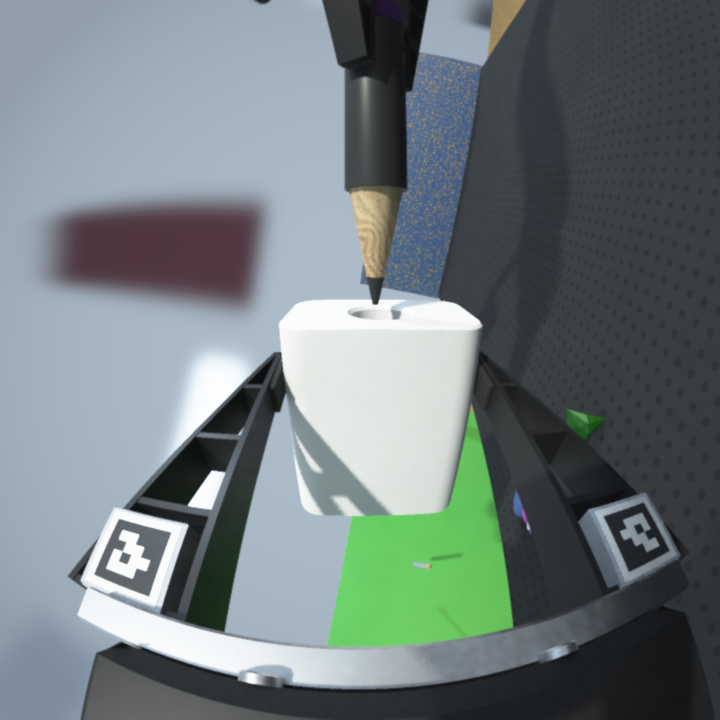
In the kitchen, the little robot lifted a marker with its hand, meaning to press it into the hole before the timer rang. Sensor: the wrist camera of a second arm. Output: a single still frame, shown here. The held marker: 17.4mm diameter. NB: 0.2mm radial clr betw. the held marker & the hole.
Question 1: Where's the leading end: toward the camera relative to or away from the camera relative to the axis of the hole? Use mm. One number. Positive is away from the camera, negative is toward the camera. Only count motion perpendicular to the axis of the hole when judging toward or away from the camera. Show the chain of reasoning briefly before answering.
Leading end at (375, 304), hole at (380, 311)
Gap along the axis ≈ 2.4 mm
Pushed straight in, it lands at (375, 312)
Its miss has a component of 0.7 px toward the camera
Scale that way ≈ 0.76 px/mm
Offset = 0.7 / 0.76 = 0.9 mm
Answer: -0.9
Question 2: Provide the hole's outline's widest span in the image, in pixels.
60
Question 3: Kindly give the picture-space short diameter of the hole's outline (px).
14
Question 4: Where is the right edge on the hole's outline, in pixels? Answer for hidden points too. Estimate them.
(410, 312)
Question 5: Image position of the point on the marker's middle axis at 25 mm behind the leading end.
(375, 218)
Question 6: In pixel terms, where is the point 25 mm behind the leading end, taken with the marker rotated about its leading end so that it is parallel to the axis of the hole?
(375, 218)
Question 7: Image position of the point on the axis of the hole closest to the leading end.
(380, 304)
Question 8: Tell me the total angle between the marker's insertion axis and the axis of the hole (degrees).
0
